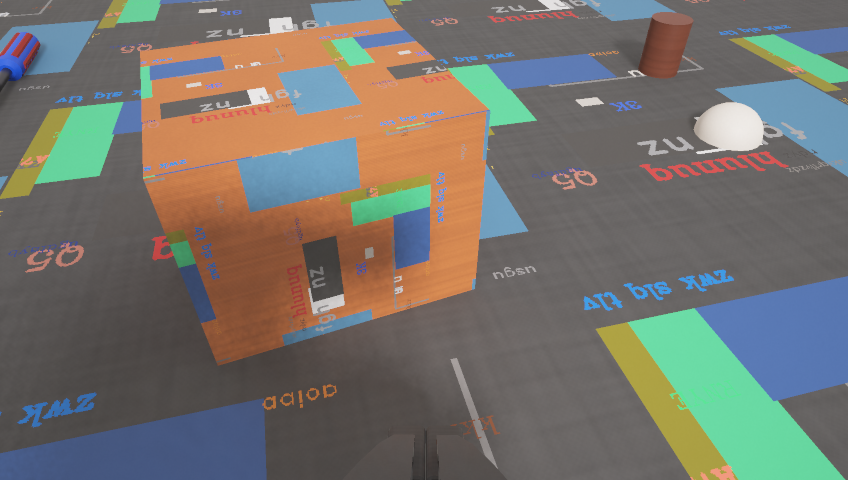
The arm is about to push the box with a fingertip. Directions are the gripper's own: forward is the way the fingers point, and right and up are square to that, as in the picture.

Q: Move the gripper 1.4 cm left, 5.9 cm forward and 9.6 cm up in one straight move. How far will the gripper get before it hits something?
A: About 6.7 cm

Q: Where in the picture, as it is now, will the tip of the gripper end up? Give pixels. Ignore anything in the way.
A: (389, 125)

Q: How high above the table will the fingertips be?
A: 5.8 cm
